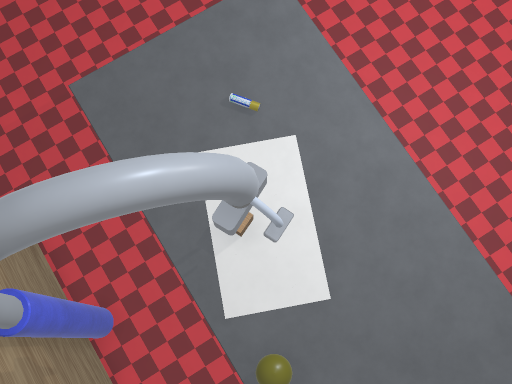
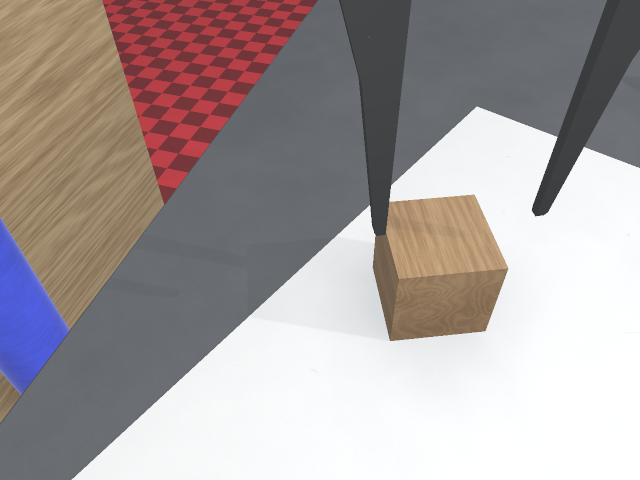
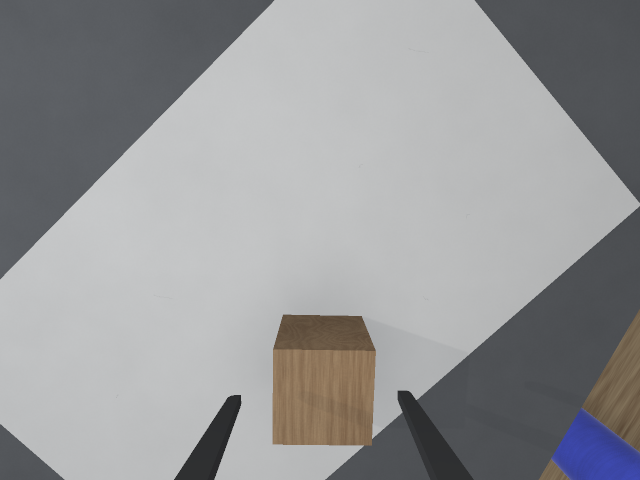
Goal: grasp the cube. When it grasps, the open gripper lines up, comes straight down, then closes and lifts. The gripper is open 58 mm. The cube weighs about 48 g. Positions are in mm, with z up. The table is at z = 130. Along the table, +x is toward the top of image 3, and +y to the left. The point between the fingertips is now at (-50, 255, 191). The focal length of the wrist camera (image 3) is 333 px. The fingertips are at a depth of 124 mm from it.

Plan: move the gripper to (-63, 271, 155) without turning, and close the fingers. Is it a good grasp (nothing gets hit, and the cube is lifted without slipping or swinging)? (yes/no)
no

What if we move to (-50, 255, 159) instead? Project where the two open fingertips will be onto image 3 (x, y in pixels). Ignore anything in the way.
(256, 359) and (380, 355)
